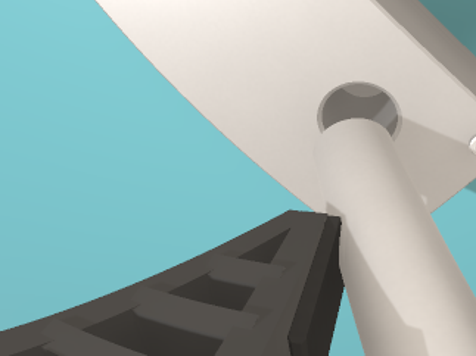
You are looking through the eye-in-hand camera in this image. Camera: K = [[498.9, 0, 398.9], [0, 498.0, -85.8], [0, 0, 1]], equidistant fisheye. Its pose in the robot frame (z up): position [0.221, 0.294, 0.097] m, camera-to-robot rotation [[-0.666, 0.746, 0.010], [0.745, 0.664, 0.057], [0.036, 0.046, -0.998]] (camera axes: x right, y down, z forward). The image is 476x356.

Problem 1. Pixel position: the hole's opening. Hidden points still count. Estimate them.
(359,120)
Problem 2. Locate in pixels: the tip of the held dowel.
(352,148)
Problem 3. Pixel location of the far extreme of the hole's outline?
(356,152)
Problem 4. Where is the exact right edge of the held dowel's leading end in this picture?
(384,147)
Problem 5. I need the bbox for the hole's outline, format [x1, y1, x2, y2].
[321, 85, 397, 152]
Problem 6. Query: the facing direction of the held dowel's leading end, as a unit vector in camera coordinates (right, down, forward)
[-0.27, -0.14, 0.95]
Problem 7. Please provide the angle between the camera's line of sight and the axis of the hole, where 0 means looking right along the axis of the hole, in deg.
26.4 deg
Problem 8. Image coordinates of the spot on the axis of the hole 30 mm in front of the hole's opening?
(350,226)
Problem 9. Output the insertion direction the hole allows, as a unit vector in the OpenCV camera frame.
[-0.04, -0.05, 1.00]
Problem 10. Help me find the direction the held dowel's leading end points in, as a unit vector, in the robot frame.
[0.09, -0.24, -0.97]
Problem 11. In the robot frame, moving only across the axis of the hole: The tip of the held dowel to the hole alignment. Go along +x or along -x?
-x
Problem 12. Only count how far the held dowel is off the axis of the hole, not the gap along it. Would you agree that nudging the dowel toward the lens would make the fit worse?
No
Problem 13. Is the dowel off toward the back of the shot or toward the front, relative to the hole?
Toward the back
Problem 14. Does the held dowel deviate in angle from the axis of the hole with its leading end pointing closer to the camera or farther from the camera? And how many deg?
Closer, 4.1 deg
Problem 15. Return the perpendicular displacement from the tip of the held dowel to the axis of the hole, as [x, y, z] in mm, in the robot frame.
[-2.2, -0.7, 0.0]
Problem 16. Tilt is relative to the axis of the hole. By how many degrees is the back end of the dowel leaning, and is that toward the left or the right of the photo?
14.2°, toward the right.
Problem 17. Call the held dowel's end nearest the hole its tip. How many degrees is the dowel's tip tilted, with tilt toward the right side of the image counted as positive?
-14.2°
